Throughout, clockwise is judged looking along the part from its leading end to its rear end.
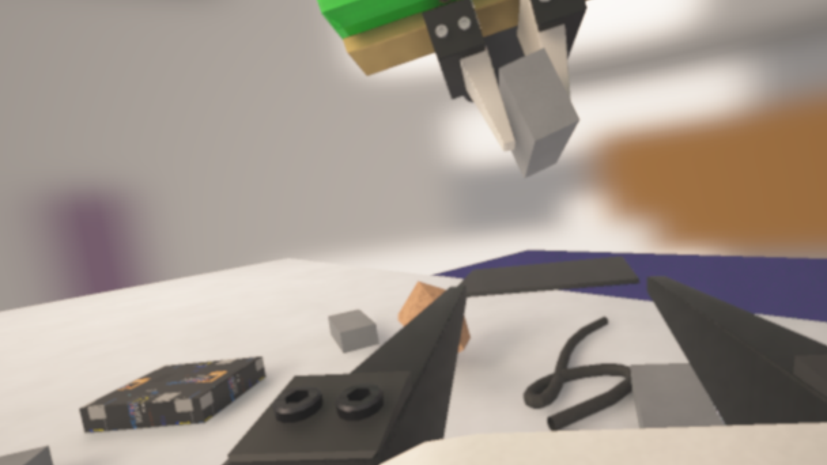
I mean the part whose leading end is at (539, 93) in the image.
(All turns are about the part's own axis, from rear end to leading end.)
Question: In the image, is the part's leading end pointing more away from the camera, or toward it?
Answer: Toward
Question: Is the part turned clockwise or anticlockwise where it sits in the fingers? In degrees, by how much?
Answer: Anticlockwise, 7 deg
